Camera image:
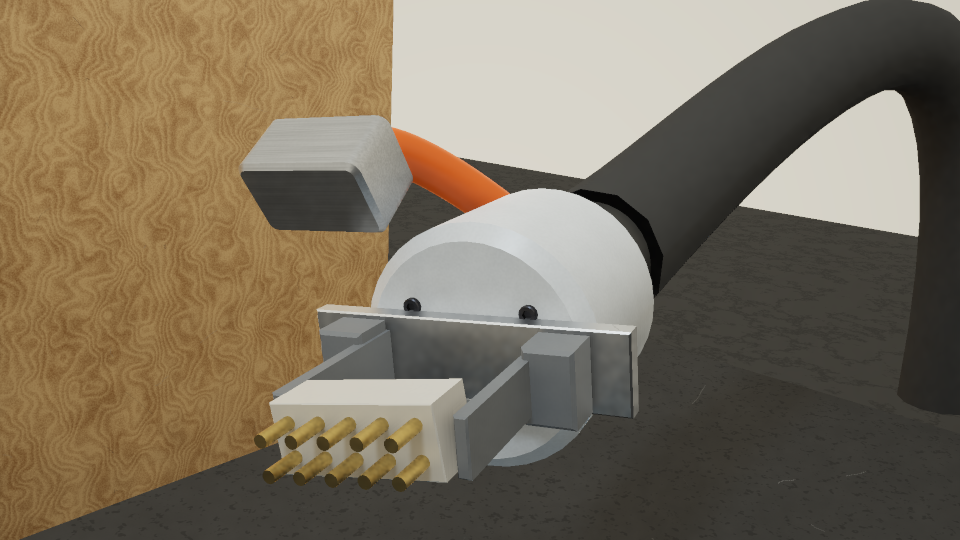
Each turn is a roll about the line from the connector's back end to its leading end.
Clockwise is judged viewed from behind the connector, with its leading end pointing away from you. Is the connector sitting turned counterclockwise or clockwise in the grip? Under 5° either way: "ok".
clockwise
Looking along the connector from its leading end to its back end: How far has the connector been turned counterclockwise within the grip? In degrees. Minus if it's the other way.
6.3
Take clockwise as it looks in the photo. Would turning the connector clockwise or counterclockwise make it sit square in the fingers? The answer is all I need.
clockwise
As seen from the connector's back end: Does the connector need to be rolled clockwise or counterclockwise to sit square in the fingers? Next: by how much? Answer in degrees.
counterclockwise, 6.3°
